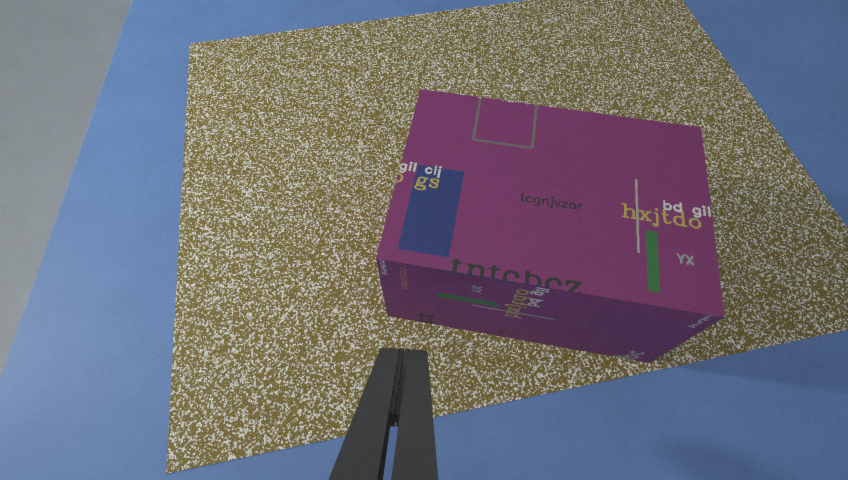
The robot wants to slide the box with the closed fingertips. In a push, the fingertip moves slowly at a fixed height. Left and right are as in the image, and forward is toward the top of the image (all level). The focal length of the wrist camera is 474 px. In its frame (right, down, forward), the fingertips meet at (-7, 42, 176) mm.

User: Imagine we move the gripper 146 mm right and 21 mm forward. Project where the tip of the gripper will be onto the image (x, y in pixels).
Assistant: (775, 299)

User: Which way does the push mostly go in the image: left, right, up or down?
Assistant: right

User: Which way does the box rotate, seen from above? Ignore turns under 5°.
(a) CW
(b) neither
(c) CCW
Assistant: c

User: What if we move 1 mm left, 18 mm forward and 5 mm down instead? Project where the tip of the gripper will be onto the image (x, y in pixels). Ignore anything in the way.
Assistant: (403, 313)
